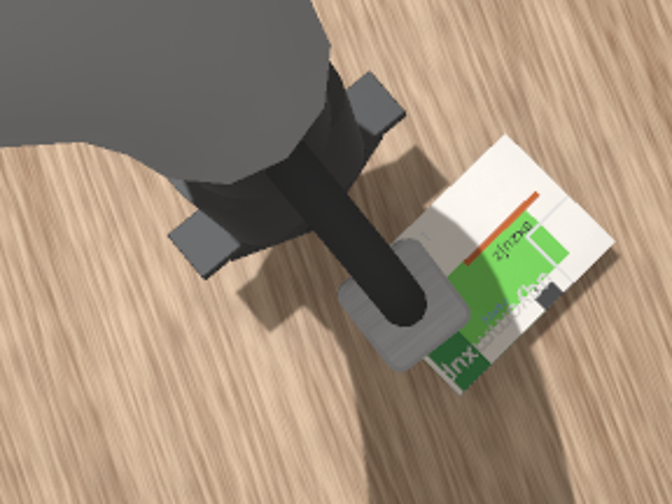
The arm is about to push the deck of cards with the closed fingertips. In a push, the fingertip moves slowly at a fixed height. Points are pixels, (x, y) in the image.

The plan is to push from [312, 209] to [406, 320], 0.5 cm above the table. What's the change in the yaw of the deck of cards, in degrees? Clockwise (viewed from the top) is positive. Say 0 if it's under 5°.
-28
